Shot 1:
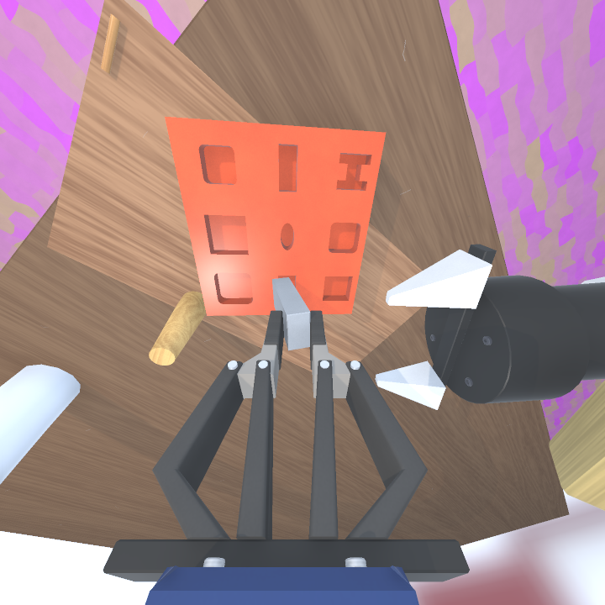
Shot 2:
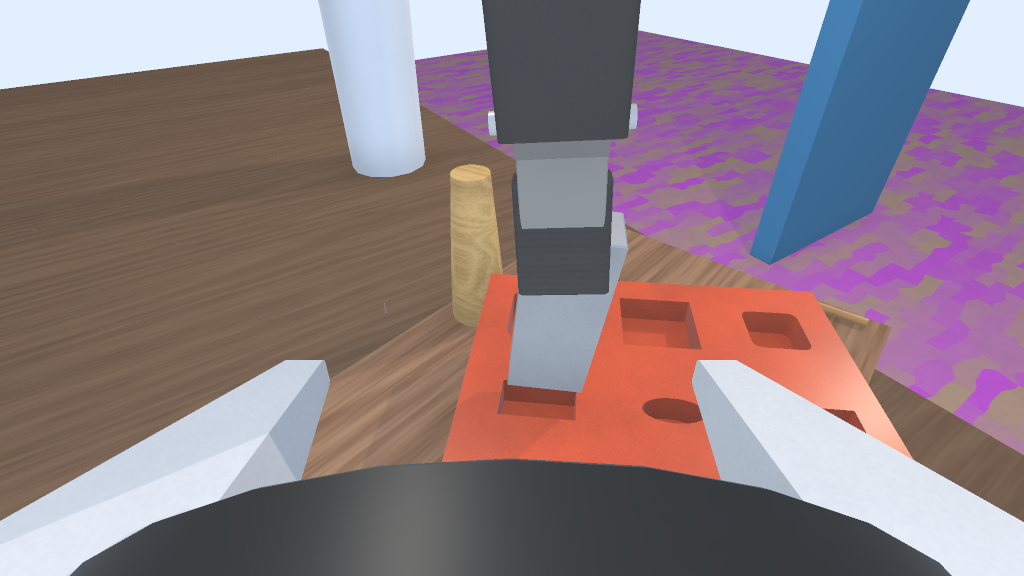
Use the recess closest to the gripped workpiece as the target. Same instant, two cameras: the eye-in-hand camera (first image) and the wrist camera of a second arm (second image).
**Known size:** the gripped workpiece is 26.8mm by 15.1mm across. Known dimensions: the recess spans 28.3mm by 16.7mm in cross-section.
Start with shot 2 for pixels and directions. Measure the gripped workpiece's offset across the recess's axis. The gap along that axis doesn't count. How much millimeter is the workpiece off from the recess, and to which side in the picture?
2.2 mm to the right
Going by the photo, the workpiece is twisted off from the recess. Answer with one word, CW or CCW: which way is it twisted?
CCW
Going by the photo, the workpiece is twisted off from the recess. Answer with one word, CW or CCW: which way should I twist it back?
CW
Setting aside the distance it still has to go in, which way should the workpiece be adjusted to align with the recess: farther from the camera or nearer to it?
Nearer
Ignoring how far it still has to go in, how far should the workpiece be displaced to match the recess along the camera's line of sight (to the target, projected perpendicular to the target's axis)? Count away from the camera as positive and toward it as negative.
-5.3 mm
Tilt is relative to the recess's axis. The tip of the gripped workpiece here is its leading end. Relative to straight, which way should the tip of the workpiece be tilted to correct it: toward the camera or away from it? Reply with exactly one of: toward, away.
toward
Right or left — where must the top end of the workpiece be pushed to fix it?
It must be pushed to the left.
